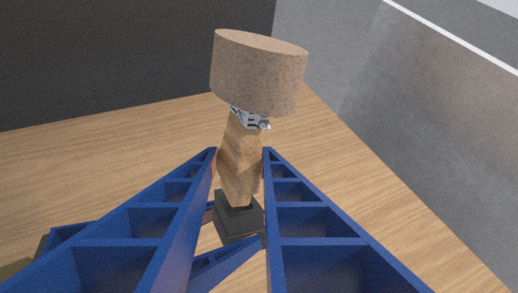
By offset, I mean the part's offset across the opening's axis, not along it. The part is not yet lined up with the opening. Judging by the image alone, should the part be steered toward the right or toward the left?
Toward the right
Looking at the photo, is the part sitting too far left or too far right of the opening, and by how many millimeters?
Too far left, 2.0 mm
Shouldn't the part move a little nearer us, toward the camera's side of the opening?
No
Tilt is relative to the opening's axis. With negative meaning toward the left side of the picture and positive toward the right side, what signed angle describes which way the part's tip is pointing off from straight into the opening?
-10°
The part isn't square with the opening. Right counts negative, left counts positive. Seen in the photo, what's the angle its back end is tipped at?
-10°
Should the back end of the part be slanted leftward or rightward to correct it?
It should be slanted leftward.
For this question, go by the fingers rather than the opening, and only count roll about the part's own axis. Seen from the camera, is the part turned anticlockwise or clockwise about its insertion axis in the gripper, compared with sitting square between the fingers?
Anticlockwise
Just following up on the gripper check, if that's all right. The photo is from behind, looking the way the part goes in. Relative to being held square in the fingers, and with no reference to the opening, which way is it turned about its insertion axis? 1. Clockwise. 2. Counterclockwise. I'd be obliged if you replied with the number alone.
2
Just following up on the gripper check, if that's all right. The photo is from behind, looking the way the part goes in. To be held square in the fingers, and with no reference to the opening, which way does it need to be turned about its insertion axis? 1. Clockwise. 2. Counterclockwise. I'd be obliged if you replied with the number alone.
1
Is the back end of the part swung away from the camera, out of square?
No
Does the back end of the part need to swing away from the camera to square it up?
Yes
